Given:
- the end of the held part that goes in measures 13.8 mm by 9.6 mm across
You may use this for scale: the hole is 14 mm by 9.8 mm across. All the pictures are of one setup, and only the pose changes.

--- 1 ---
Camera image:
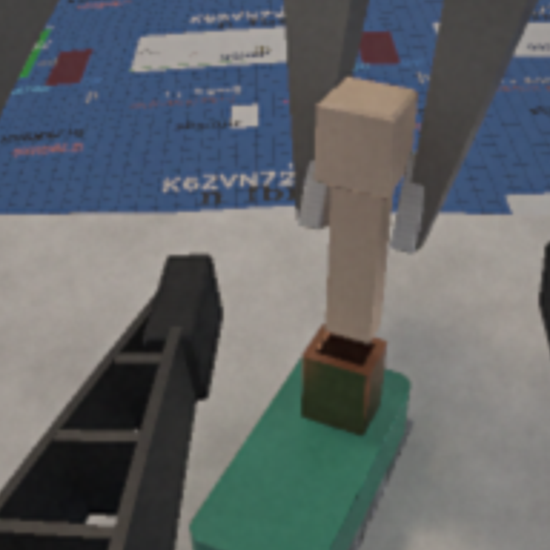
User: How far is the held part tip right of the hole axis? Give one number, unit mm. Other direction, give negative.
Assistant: 2

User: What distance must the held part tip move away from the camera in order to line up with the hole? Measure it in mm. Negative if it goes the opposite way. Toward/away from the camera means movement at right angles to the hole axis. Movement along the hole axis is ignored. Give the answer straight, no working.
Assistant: -3

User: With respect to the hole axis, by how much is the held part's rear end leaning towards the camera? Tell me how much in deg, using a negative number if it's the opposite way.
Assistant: 0

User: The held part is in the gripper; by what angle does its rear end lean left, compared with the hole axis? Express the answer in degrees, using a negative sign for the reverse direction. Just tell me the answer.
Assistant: 0

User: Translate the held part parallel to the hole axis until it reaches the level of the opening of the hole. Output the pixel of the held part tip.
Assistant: (352, 341)

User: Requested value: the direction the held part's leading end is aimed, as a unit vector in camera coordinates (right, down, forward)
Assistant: [-0.04, 0.81, 0.58]

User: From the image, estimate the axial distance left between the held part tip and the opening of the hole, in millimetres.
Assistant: 5 mm

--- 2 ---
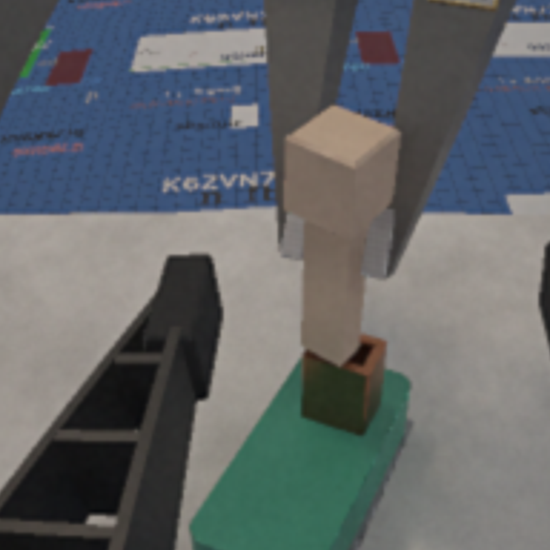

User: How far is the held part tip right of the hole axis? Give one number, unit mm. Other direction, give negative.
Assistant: -5

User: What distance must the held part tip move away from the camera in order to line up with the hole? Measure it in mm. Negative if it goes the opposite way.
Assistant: 2

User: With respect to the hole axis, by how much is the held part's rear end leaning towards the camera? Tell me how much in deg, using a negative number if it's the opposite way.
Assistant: 6

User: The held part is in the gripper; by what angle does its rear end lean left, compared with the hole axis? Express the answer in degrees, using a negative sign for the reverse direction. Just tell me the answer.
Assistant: -1

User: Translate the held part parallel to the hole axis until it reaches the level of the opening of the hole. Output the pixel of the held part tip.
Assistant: (329, 351)

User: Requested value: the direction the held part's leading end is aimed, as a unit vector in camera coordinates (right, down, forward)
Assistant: [-0.05, 0.74, 0.67]

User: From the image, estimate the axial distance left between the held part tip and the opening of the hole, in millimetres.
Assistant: 2 mm

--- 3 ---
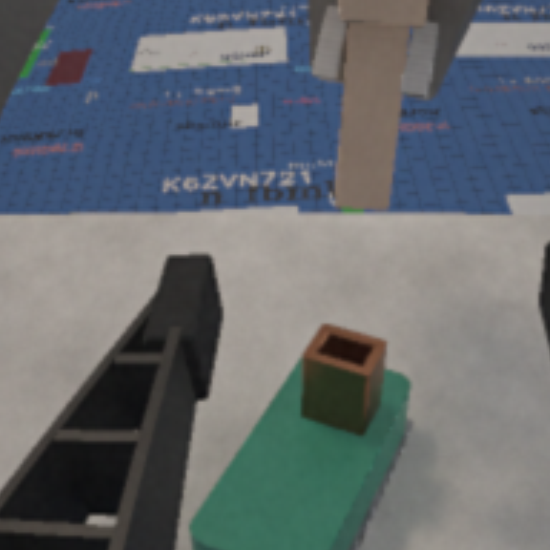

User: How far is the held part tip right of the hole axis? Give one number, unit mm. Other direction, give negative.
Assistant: 2

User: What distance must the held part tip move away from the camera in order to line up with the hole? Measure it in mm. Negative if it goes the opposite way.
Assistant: -5

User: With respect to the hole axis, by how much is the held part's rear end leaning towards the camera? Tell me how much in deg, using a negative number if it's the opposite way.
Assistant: -3

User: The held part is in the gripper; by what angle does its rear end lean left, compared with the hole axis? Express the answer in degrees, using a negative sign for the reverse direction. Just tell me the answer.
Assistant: -2

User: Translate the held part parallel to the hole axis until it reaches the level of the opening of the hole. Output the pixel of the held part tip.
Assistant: (351, 338)

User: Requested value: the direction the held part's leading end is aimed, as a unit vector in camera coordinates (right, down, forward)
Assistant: [-0.08, 0.84, 0.54]

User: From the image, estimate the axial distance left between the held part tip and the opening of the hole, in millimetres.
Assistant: 47 mm

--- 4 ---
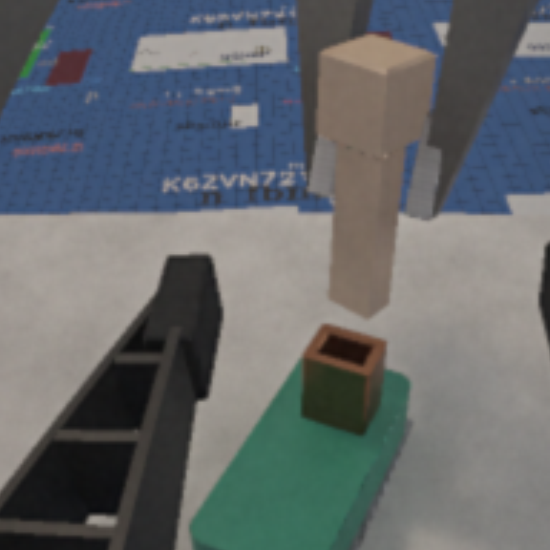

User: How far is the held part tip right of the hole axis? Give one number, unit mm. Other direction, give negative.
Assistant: 3

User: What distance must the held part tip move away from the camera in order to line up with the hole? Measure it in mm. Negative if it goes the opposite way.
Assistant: 2

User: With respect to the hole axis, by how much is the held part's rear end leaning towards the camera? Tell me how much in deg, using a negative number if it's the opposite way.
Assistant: -1

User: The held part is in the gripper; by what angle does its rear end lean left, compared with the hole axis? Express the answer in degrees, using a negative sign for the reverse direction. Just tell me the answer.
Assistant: -1

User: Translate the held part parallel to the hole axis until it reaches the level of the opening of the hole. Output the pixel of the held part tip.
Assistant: (354, 352)

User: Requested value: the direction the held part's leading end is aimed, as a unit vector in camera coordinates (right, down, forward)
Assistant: [-0.05, 0.82, 0.57]

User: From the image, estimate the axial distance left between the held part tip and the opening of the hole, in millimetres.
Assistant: 19 mm

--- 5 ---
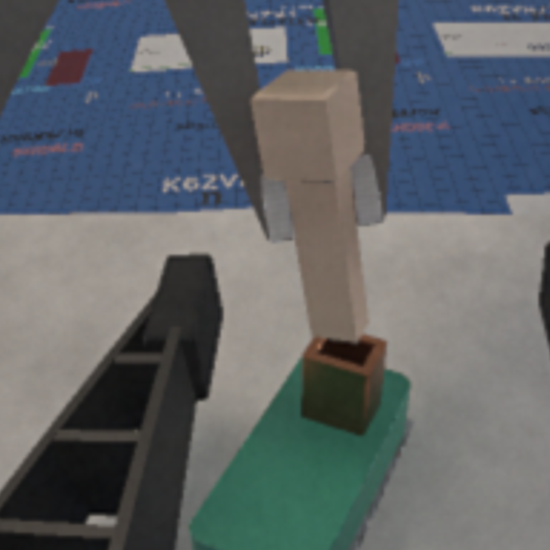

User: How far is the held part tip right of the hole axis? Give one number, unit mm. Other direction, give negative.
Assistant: -2

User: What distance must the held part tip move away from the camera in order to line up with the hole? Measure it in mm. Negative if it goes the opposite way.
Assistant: 3

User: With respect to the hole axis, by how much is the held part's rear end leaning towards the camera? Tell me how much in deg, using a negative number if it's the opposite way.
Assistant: -4

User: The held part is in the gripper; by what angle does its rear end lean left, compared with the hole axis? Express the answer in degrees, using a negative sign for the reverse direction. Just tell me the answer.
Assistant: 10

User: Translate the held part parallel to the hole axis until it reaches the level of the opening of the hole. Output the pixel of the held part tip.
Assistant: (338, 355)

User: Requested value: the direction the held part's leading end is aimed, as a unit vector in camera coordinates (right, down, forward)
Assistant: [0.12, 0.85, 0.51]

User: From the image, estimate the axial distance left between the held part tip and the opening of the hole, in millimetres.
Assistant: 10 mm

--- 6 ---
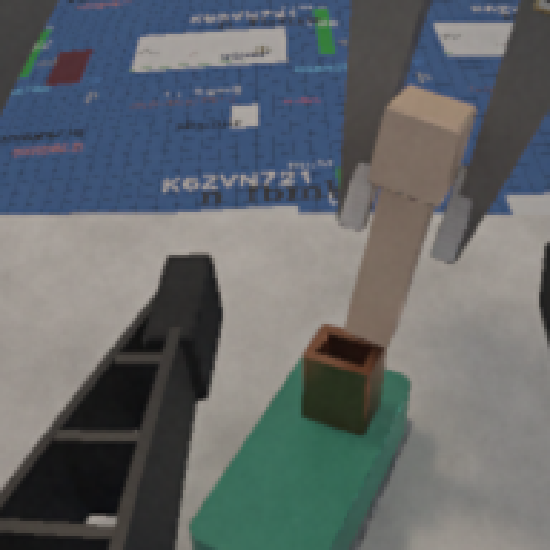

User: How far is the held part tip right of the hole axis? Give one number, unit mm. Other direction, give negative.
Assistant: 7

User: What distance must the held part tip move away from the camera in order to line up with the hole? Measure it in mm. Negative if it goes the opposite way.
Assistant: -5

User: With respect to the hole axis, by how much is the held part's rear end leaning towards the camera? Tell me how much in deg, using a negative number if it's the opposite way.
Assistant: -2

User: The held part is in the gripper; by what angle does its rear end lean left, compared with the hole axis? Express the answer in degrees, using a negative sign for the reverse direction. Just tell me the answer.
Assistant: -9

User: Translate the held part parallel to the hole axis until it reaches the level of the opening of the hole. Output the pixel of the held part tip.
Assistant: (369, 339)

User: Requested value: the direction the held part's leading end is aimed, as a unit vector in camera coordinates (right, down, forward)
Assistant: [-0.20, 0.81, 0.55]

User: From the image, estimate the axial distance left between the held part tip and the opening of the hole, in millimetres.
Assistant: 4 mm

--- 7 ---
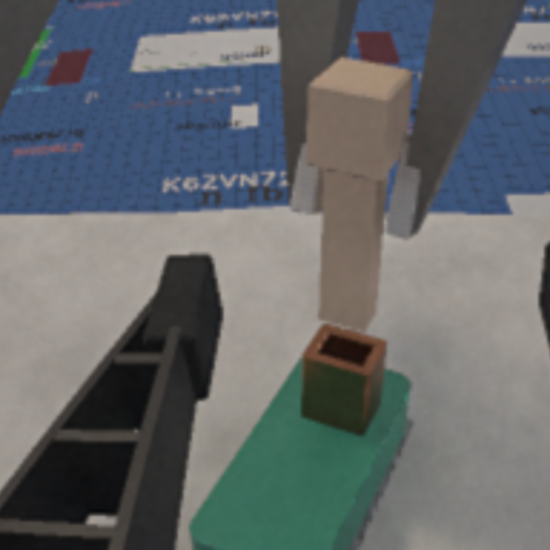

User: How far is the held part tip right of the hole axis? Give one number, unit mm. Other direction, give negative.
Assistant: 0

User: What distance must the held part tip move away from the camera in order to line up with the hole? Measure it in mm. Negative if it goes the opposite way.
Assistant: 0

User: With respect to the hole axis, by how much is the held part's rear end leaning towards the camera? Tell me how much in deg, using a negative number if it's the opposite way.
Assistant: 0

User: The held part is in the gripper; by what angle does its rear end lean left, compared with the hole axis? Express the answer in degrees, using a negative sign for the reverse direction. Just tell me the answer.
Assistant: 0

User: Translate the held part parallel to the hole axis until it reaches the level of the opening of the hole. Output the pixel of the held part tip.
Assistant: (345, 348)

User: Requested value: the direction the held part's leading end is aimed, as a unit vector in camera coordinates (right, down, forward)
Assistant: [-0.04, 0.81, 0.58]

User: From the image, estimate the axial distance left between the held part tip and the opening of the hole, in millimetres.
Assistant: 12 mm

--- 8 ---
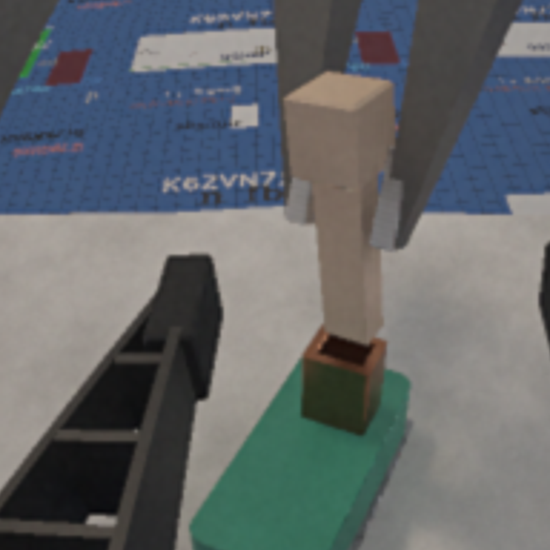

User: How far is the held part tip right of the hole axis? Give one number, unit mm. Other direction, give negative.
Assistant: 2

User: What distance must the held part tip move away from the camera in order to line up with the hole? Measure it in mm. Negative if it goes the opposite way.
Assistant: 1

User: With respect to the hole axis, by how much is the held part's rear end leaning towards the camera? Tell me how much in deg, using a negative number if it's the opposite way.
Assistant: -2

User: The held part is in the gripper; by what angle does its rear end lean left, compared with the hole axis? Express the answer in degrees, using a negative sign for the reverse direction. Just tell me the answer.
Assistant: 6

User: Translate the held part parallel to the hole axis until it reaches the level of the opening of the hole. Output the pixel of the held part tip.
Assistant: (352, 350)

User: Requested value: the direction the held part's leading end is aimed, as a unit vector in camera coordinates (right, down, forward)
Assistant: [0.06, 0.83, 0.55]

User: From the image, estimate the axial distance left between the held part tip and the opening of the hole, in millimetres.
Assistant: 8 mm
